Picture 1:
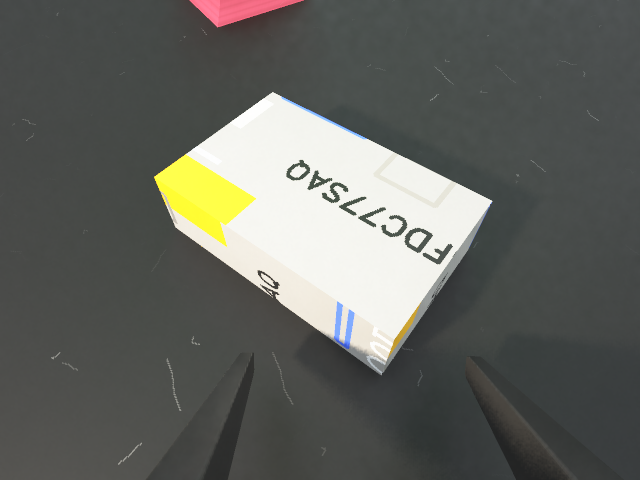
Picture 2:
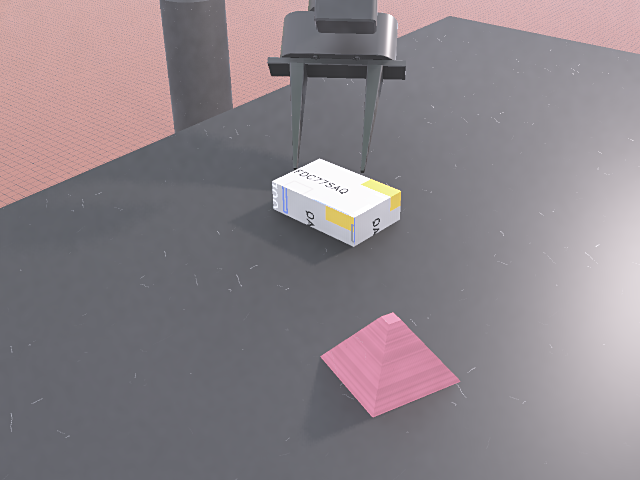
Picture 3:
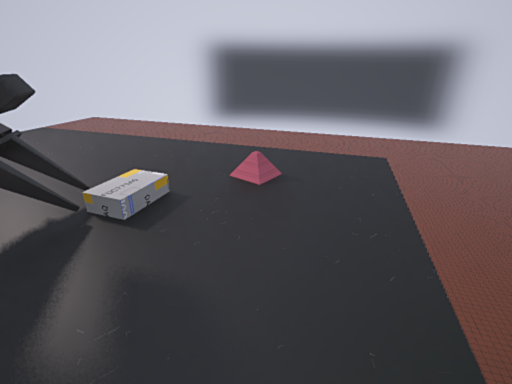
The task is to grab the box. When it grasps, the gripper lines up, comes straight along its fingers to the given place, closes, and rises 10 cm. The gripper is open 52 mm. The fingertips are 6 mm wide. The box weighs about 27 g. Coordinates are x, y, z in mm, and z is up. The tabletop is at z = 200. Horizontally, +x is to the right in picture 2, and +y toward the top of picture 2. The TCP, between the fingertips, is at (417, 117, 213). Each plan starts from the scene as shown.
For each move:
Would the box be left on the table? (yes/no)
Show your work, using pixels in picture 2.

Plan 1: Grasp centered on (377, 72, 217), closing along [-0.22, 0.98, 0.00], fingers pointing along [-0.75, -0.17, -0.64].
Open fingertips: (270, 178) and (282, 209)
Their height above the table: 17 mm
Way in: clear.
The fingers overlap it by 15 mm from their tips.
They meet a corner or a slope.
That's too steep for friction to hold.
Answer: yes

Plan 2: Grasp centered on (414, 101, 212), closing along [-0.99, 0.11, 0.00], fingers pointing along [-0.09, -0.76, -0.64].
Open fingertips: (292, 180) and (357, 182)
Their height above the table: 12 mm
Way in: clear.
The fingers overlap it by 19 mm from their tips.
They meet a corner or a slope.
That's too steep for friction to hold.
Answer: yes
